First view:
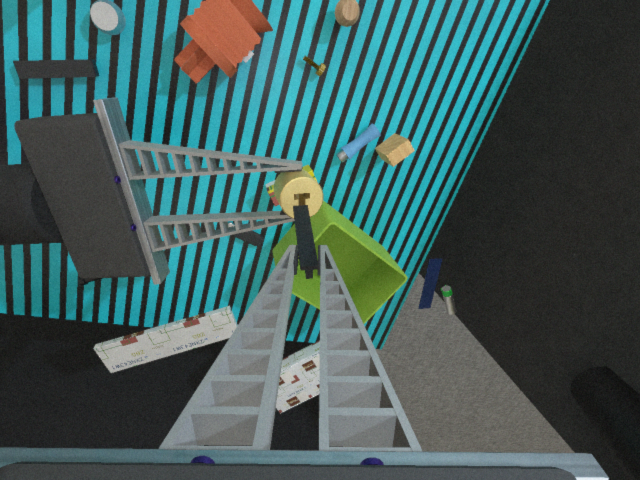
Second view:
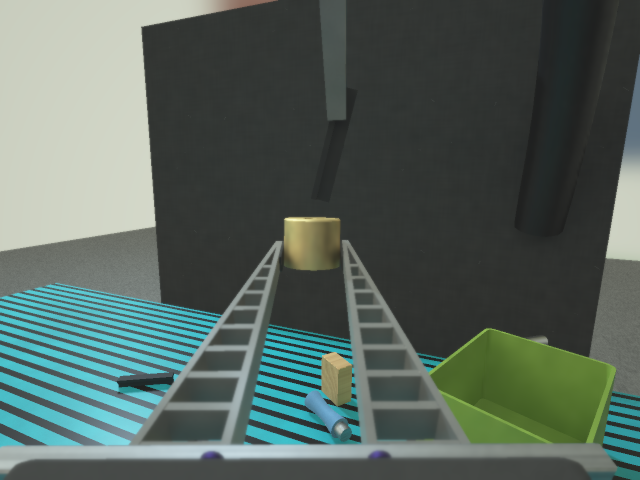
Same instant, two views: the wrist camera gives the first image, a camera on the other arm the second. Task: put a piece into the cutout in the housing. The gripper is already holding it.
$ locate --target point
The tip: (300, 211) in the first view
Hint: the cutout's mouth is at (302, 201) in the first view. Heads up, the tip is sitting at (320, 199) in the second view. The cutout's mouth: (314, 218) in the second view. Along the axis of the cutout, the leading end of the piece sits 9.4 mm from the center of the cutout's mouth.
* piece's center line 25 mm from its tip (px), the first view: (304, 237)
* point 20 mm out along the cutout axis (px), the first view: (310, 212)
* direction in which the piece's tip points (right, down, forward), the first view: [-0.13, -0.64, 0.75]
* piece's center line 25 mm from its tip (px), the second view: (333, 148)
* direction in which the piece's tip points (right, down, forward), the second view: [-0.24, 0.93, 0.27]
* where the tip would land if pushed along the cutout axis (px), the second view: (320, 218)
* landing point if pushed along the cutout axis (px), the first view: (296, 206)

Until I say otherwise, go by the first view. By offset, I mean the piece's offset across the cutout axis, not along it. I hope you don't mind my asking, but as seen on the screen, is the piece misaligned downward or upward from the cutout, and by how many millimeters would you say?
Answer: Downward, 3 mm

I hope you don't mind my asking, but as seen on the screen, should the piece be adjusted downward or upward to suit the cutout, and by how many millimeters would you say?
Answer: Upward, 3 mm

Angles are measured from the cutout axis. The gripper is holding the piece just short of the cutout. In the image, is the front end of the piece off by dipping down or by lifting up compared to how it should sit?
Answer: up

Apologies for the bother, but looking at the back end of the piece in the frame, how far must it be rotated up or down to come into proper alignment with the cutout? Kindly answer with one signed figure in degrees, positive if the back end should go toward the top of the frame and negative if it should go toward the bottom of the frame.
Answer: +14°

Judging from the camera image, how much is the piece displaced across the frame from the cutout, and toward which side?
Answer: 3 mm toward the left

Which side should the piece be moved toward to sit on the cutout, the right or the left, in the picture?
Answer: right

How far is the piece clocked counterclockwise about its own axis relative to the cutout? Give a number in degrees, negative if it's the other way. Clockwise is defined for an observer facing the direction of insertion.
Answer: +2

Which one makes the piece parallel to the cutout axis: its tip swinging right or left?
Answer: left
